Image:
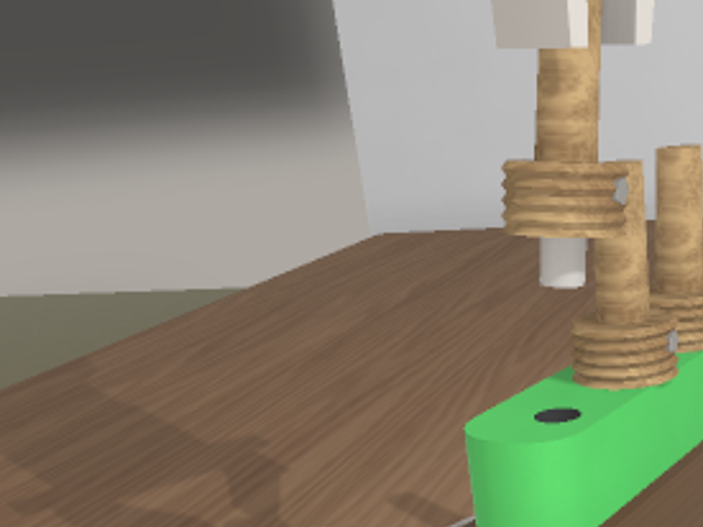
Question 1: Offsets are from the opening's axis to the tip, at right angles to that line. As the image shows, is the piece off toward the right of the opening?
Yes

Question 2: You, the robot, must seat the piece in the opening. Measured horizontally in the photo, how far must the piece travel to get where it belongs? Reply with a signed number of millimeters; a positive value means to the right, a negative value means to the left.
-3.1 mm

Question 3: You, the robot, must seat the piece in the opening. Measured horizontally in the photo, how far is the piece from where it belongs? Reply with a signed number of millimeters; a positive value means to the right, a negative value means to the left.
+3.1 mm

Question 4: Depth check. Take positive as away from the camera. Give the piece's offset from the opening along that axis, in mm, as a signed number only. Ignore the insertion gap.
+7.1

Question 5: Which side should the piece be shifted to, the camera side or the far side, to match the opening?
The camera side, 7.1 mm.

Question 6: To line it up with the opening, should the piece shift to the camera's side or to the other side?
the camera's side

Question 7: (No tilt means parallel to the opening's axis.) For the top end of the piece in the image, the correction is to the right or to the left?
left
